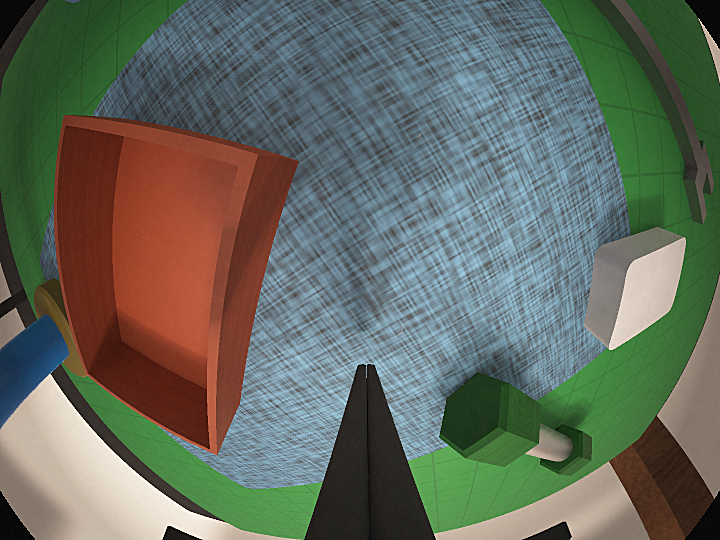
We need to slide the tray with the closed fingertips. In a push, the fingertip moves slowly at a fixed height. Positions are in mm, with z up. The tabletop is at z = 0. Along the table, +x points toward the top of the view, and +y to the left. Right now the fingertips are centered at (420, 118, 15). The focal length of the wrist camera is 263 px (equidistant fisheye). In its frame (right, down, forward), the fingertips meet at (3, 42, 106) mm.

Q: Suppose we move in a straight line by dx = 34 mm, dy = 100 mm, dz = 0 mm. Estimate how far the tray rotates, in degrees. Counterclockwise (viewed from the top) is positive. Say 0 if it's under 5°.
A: 0

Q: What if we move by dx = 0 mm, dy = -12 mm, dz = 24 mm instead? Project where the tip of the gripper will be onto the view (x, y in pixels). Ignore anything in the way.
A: (402, 413)
